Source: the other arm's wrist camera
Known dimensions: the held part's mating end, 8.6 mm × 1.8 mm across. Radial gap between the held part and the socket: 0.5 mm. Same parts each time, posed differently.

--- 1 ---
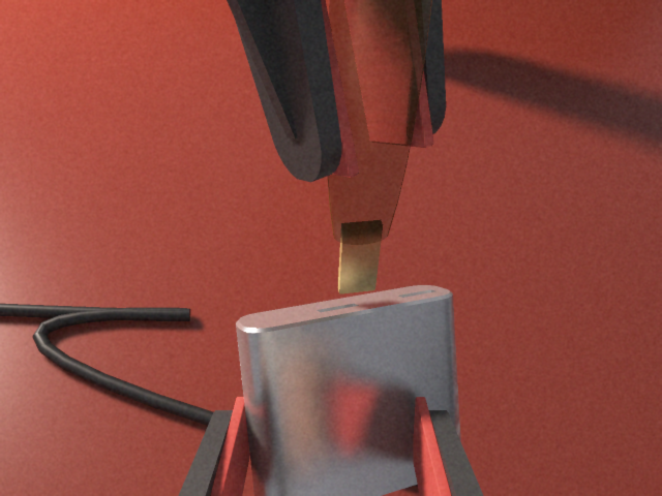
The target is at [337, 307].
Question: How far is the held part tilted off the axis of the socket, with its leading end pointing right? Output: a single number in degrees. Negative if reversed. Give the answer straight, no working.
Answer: -5.8
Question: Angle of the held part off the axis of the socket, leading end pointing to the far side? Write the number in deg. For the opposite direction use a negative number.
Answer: 34.3
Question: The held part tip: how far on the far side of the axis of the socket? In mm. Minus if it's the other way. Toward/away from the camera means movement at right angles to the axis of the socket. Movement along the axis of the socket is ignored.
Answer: 2.3
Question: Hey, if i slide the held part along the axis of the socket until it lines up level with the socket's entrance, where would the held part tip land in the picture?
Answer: [357, 303]

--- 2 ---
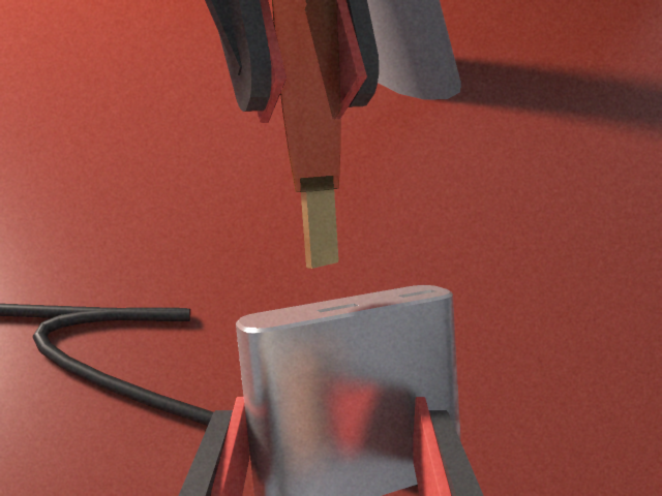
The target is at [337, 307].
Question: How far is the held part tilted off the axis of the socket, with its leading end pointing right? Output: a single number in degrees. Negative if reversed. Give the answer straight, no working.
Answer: -1.0
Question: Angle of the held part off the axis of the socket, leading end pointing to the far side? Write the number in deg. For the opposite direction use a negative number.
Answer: 0.3
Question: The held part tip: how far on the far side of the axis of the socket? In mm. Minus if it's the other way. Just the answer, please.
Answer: -0.6
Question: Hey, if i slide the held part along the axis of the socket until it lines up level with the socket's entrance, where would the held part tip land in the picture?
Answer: [326, 309]

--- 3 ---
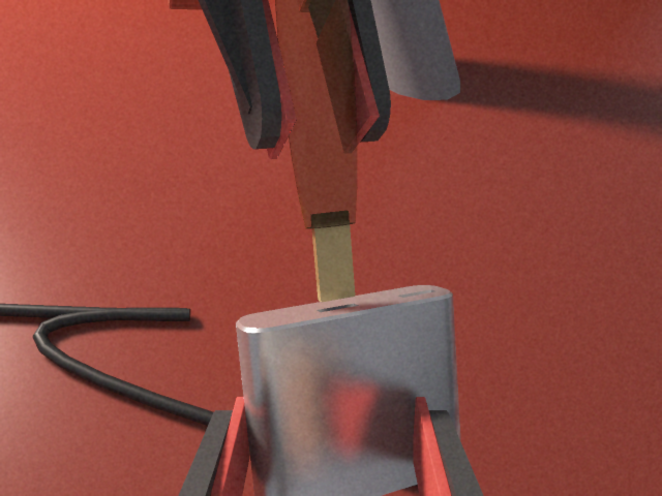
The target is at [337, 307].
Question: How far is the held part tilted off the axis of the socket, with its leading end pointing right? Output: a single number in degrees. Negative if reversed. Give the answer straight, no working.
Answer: 0.0
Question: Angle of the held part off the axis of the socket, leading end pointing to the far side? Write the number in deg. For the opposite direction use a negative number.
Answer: 0.0
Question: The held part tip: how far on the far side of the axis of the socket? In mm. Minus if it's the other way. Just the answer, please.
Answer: 0.0
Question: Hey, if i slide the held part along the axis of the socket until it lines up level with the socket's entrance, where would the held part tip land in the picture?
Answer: [337, 307]

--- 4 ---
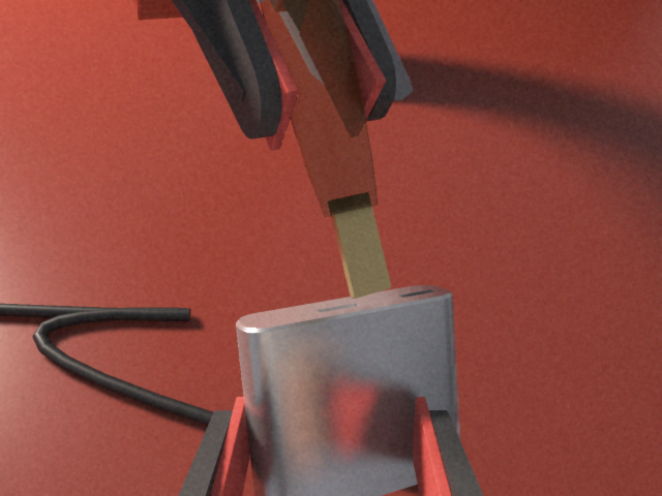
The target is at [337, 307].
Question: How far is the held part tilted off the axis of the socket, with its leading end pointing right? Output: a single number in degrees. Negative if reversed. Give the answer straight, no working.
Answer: 9.2
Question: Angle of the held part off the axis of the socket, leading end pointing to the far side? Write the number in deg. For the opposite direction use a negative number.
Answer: -6.4
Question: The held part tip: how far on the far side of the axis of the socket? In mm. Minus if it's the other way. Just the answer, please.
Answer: -16.1
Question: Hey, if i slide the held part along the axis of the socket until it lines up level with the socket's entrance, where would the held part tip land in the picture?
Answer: [373, 324]
